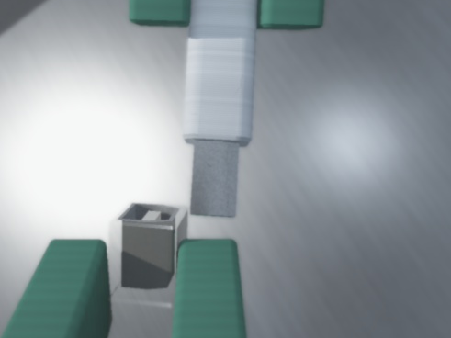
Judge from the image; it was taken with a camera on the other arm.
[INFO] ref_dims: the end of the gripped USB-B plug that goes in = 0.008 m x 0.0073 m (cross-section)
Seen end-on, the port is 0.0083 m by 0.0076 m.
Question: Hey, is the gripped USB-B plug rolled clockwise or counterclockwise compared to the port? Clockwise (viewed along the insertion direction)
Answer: counterclockwise

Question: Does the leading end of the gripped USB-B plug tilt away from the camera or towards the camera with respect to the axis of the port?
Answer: towards

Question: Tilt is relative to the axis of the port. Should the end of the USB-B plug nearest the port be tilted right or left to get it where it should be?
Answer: right

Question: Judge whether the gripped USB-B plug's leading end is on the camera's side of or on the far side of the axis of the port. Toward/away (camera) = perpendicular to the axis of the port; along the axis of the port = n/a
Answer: camera's side

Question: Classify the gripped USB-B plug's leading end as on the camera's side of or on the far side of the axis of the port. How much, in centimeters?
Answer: 0.5 cm to the camera's side

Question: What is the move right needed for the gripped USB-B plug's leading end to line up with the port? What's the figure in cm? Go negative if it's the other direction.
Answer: -1.0

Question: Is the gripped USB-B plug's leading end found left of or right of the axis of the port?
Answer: right
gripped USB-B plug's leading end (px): (212, 216)
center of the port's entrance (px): (150, 212)
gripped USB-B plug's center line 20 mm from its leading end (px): (219, 96)
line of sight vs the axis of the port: 72°
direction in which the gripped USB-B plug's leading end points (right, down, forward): [-0.06, 0.98, -0.17]
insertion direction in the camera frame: [-0.03, 0.99, 0.15]
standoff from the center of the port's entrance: 0.1 cm
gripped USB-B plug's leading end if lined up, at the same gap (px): (150, 205)
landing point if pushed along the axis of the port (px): (212, 224)
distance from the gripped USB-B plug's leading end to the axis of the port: 1.2 cm
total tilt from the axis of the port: 18°
